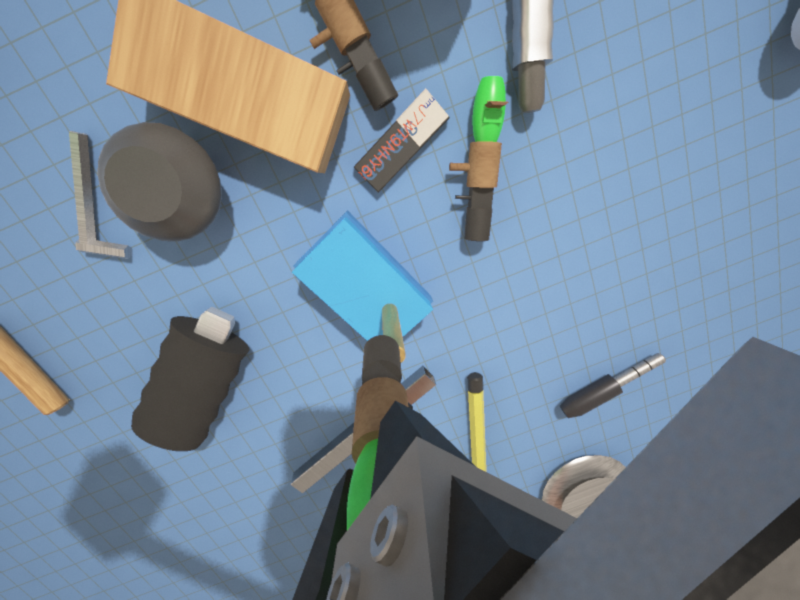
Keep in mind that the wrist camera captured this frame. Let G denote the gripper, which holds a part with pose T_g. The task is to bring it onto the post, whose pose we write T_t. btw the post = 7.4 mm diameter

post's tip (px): (395, 356)
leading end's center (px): (381, 349)
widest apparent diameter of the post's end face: 19 px
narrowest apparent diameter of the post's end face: 16 px
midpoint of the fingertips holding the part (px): (376, 450)
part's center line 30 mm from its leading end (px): (382, 412)
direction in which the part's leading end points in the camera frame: [-0.05, -0.42, 0.91]
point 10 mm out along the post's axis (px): (396, 371)
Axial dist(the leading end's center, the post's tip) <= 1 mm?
yes
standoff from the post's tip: 0.8 mm
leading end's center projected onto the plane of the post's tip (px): (381, 348)
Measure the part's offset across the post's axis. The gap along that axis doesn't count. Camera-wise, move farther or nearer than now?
Farther
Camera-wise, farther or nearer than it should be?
Nearer
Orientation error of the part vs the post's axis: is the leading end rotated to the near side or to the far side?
near side
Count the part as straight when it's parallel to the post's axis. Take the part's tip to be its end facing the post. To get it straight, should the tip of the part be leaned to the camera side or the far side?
Lean it 6° to the far side.
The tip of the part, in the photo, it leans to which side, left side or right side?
right
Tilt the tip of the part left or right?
Left
